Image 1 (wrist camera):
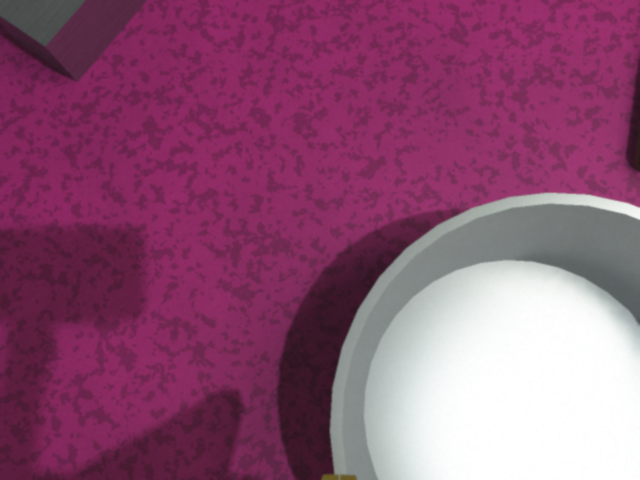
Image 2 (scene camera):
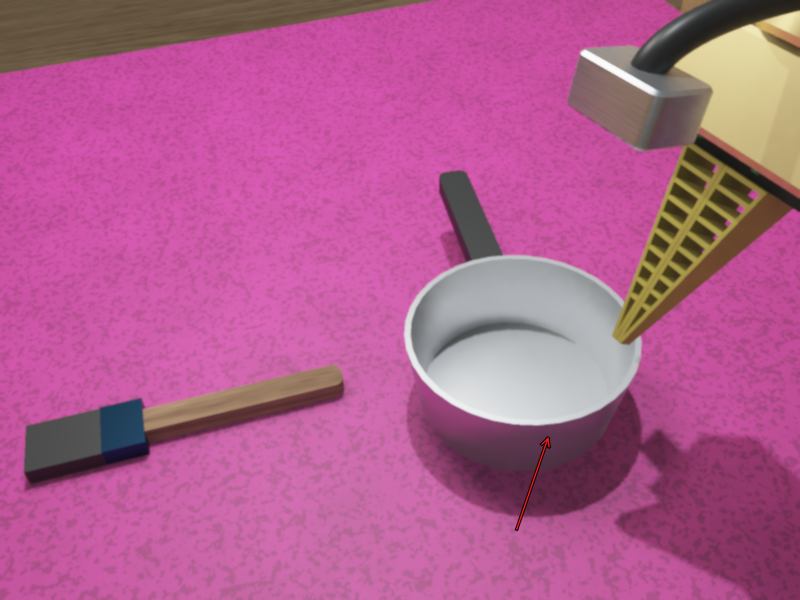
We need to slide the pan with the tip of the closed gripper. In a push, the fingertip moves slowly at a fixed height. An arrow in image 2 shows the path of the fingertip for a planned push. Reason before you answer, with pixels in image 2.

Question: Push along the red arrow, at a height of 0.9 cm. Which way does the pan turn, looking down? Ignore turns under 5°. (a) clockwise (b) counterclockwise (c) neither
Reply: Center of mass: [513, 361]
Path: [516, 529] to [547, 438]
Looking along the push, its line passes 3.5 cm right of the center of mass.
Pushing on the right turns it counterclockwise.
Answer: b
